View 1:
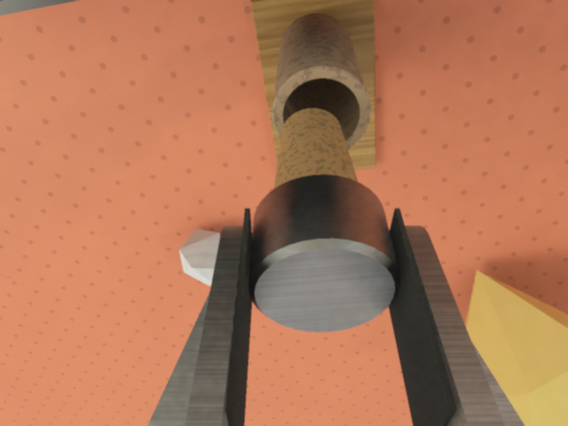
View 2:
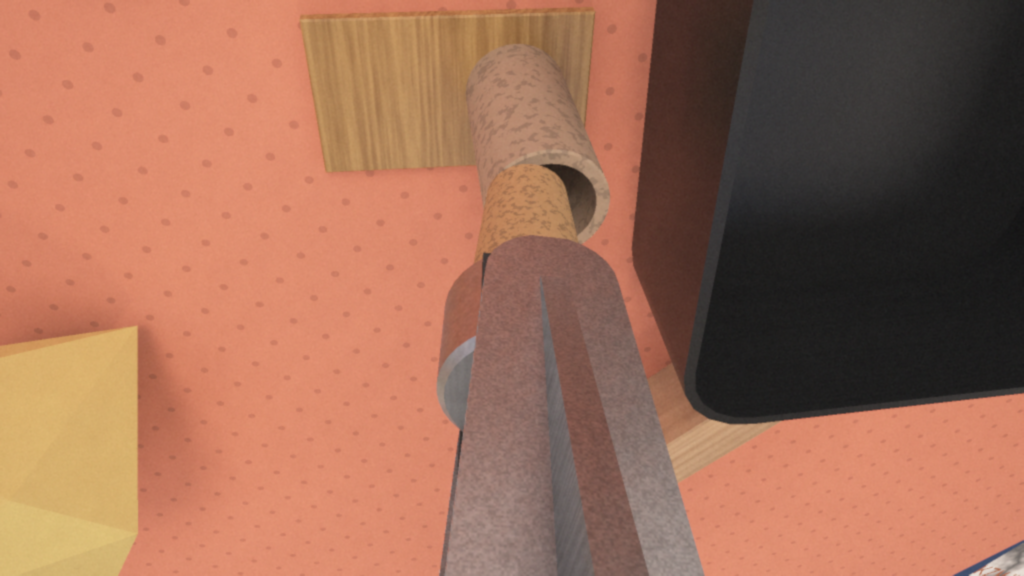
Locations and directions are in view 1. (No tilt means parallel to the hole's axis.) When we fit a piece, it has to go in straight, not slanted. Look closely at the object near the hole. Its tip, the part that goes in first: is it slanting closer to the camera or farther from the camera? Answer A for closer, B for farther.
A

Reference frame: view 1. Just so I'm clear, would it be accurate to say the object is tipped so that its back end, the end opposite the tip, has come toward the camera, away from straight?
No

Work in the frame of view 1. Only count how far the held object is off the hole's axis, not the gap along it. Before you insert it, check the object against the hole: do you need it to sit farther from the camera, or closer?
Closer

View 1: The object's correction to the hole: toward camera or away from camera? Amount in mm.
Toward camera, 3.9 mm.

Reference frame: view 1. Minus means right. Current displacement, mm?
2.4 mm
